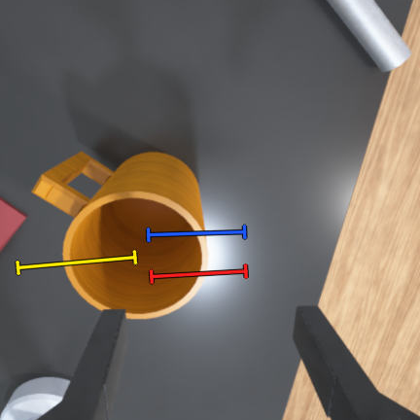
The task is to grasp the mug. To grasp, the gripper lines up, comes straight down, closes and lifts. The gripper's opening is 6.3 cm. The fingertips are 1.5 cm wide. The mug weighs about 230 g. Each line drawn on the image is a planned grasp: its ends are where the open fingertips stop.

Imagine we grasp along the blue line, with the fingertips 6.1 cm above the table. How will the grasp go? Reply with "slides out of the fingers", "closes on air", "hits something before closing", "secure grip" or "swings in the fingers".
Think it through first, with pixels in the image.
Open fingertips: [148, 234] and [244, 232]
Way in: clear.
The fingers overlap it by 3.5 cm from their tips.
Width at the pads: 0.5 cm
Once gripped, the pads press on it about 10° from head-on.
Weight: about 230 g
Center of mass: [141, 212], 4.2 cm horizontally from the middle of where it's gripped
The pads can hold that.
Answer: secure grip
